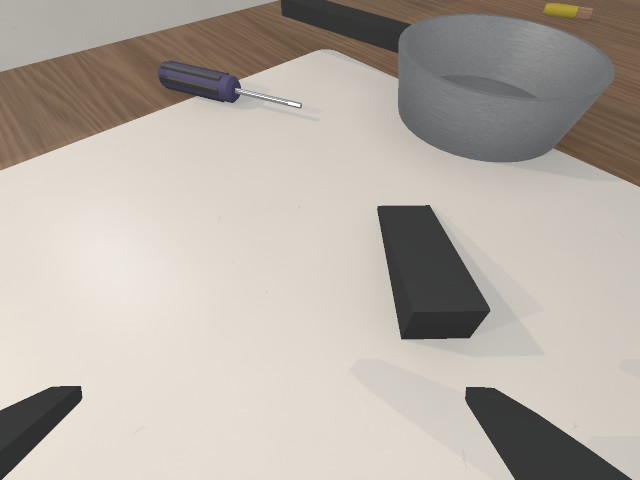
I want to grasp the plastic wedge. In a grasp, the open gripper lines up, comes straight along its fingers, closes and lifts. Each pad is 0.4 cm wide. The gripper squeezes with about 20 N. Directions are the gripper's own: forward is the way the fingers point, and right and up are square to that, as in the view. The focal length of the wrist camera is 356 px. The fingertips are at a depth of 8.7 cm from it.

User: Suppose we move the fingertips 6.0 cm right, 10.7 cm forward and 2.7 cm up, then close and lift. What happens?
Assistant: It's held firmly, and lifts cleanly.
